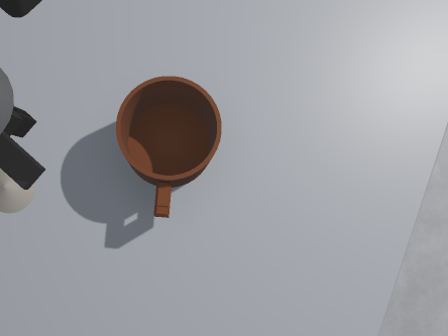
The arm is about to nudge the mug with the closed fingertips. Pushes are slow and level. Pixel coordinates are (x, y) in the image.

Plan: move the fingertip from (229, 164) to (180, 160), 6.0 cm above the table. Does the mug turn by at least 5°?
Yes.
